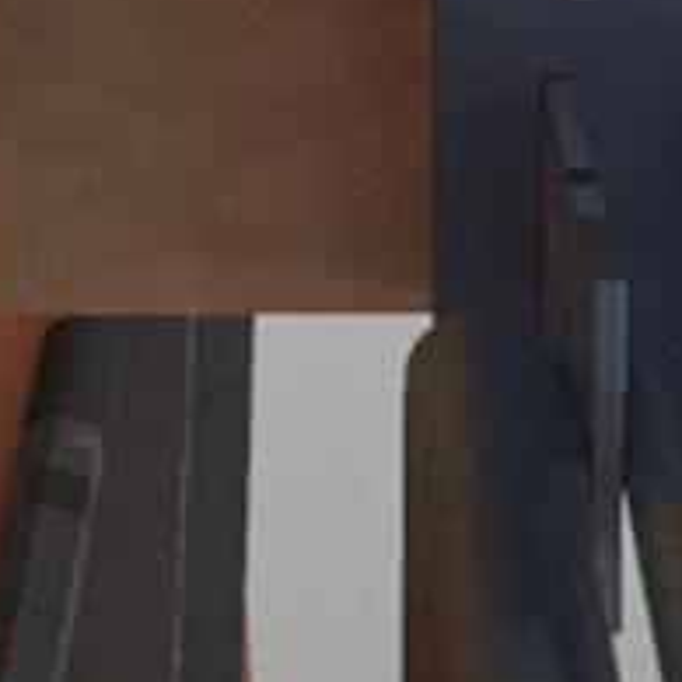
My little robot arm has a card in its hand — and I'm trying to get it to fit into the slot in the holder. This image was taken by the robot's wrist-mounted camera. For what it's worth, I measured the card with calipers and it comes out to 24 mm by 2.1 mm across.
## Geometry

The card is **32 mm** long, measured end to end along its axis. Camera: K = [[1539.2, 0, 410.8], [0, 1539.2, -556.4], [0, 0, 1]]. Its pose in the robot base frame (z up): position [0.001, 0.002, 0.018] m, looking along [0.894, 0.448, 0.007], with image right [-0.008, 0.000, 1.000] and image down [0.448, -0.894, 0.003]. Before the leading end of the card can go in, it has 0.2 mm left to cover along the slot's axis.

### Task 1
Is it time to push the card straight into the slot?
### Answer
Yes. It's lined up and straight, so guide it straight in.
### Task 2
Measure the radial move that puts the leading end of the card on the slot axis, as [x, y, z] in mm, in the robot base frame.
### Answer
[-0.1, 0.1, 0.0]
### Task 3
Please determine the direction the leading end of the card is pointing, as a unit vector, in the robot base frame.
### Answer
[0.89, 0.45, -0.01]
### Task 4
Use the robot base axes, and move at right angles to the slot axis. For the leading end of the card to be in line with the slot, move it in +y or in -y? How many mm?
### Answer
0 mm
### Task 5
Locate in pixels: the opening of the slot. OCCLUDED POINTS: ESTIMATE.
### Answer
[554, 212]
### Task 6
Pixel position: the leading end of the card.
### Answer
[555, 215]
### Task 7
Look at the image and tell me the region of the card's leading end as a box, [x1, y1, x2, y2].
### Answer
[542, 79, 567, 351]
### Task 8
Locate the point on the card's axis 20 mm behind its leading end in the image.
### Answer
[584, 351]
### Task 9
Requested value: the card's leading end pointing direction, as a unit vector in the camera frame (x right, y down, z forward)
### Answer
[-0.02, -0.01, 1.00]
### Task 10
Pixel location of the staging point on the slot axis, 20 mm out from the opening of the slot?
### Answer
[581, 350]
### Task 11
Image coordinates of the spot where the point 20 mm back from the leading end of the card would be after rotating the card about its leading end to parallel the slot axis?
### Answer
[582, 353]
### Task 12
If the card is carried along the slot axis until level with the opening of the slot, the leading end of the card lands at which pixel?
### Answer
[554, 214]
